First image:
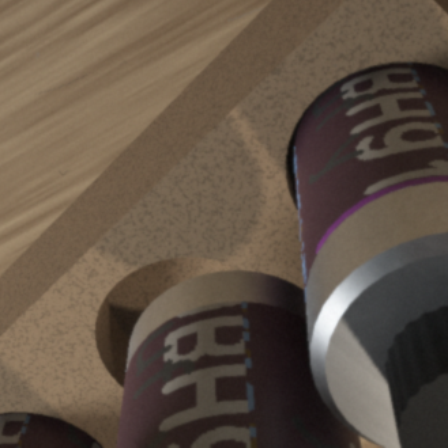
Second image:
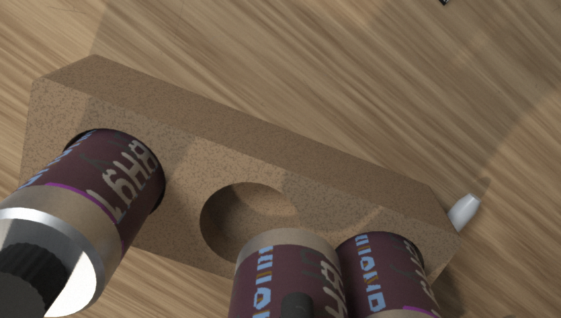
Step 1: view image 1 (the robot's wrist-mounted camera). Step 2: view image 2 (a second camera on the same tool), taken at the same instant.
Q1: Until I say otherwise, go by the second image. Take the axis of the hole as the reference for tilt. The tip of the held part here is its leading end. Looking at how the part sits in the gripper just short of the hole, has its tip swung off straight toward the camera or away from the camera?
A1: Its tip has swung 3° toward the camera.
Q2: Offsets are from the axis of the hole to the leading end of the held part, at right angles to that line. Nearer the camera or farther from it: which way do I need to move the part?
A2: Nearer the camera.
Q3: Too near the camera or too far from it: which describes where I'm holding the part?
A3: Too far from it.
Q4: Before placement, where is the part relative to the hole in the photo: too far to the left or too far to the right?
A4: It's too far to the right.
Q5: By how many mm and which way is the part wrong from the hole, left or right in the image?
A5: 17.8 mm right
